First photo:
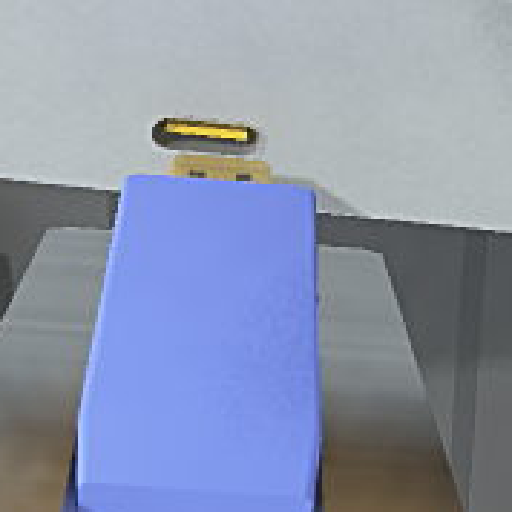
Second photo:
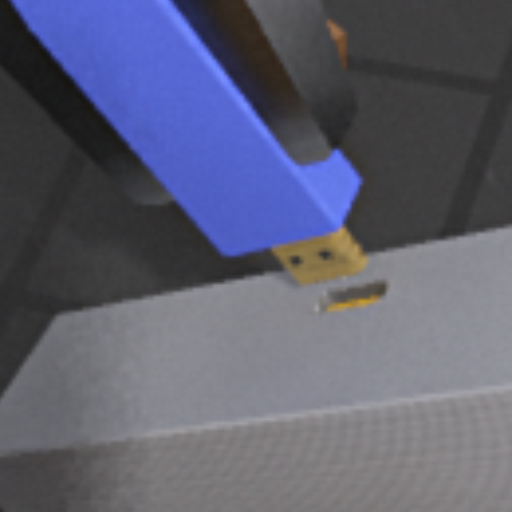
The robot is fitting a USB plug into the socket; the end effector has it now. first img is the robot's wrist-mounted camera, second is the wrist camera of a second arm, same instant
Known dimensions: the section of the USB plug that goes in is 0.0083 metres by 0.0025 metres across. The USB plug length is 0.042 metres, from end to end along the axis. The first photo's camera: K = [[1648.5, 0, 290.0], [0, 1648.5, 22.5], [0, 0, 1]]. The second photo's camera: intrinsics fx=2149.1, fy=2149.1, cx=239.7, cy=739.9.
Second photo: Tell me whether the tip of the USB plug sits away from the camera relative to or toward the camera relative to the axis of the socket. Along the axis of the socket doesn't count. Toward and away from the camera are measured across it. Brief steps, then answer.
The second photo: leading end at [334, 271], socket at [351, 297]
The first photo: leading end at [221, 169], socket at [206, 137]
Let g be the gap along the axis, d the offset away from the second photo's camera, and s the offset to the right in the second photo
s ≈ 0.1 mm
In the second photo it looks 2.9 mm out along the axis: 0.89 g + 0.46 d = 2.9
In the first photo it looks 1.4 mm across the axis (right is positive): 0.7 d - 0.71 s = 1.4
Solving: g = 2.2 mm, d = 2.1 mm
=> Away
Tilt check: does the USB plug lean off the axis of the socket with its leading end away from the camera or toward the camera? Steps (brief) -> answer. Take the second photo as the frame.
If it were straight, the USB plug would be seen about 63° from end-on
It's seen about 59° from end-on
Its back end leans 63 - 59 = 4° toward the camera, so its leading end points away from the camera
=> Away
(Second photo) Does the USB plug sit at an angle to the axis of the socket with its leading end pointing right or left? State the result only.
Right
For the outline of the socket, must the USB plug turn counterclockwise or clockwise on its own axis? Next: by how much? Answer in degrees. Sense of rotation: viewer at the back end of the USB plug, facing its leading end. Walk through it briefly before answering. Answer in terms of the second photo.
Across its leading end, its midline runs from [329, 281] to [338, 261]
Matched to the socket, that would run from [329, 281] to [339, 261]
So it's rolled about 2° counterclockwise
=> Clockwise, 2°
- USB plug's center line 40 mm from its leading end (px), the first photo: [194, 502]
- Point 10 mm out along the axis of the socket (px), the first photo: [199, 210]
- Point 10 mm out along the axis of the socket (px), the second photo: [295, 216]
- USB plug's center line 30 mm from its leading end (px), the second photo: [144, 37]
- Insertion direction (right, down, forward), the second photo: [0.54, 0.62, 0.57]
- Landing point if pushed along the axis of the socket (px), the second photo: [345, 288]
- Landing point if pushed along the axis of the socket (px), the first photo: [222, 154]
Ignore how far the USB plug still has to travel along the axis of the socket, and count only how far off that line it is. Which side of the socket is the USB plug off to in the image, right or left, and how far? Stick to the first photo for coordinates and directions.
Right, 1.4 mm
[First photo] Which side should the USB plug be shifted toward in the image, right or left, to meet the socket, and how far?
Left, 1.4 mm
